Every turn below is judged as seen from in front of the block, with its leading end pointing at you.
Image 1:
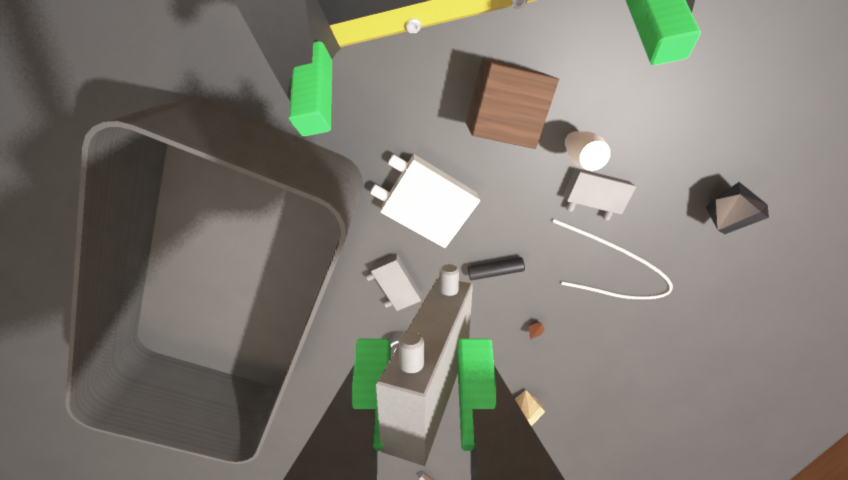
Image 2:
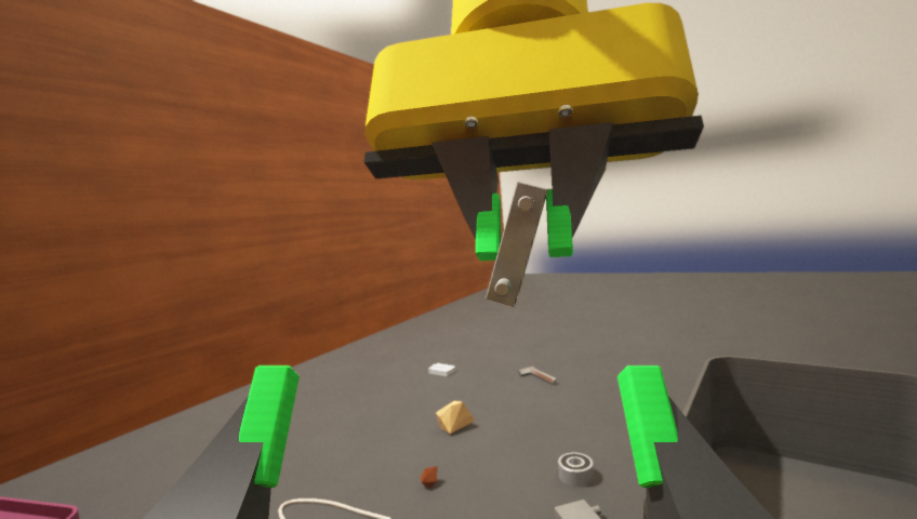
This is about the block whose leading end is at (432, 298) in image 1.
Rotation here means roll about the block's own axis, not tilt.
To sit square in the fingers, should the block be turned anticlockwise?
yes
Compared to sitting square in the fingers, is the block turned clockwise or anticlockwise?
clockwise
